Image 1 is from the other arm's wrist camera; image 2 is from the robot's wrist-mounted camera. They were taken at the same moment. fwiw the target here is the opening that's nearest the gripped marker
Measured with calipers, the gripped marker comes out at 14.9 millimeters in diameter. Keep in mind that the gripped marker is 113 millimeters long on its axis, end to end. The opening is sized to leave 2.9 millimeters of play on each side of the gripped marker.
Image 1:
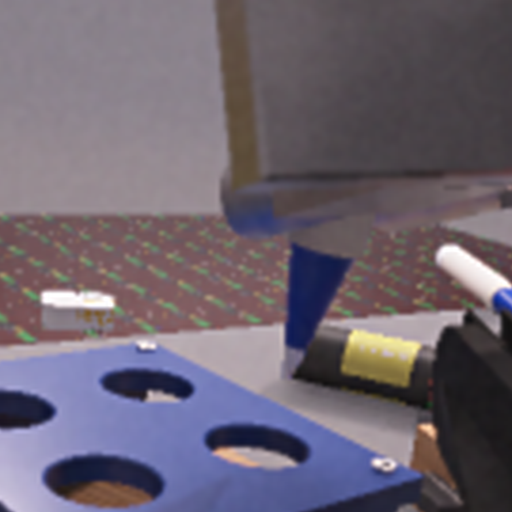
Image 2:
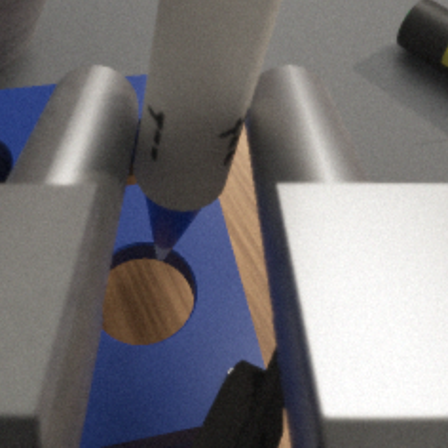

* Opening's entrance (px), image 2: (142,290)
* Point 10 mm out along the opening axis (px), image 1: (264,396)
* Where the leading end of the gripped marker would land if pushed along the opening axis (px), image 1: (276,446)
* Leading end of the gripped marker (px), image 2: (160,256)
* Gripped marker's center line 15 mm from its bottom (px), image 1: (307,305)

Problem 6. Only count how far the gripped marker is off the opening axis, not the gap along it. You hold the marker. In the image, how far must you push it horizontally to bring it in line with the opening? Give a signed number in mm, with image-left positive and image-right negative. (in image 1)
+3.8 mm
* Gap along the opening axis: 14.0 mm

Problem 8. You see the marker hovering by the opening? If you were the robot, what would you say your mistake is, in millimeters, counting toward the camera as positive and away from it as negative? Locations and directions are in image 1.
-0.6 mm

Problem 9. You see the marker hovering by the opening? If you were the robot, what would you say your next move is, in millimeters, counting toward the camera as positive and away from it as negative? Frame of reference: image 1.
+0.6 mm
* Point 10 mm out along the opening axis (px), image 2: (142,261)
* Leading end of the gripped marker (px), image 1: (286,378)
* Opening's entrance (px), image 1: (257,444)
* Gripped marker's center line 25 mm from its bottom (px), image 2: (179,175)
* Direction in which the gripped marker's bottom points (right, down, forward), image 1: [-0.23, 0.92, 0.32]
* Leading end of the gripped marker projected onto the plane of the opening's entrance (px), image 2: (159,298)

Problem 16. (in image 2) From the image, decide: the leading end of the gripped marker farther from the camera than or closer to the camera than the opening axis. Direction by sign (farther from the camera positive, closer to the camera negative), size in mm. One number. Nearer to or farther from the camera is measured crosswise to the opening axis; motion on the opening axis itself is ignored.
-1.8

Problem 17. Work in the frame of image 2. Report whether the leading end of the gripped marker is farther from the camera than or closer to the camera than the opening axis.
Closer
